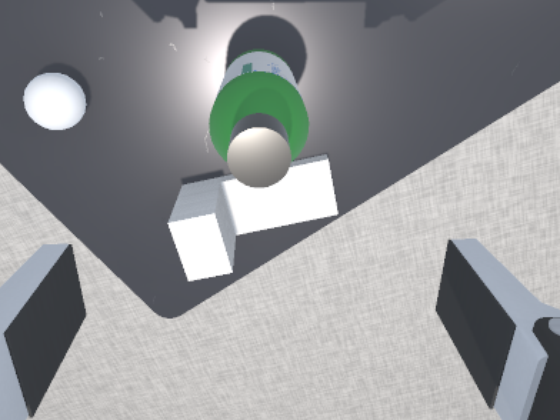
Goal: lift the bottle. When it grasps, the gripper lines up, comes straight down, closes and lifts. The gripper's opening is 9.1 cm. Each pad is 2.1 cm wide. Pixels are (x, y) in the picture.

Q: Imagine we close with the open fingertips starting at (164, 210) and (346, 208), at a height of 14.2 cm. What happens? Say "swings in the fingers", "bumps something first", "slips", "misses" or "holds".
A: misses
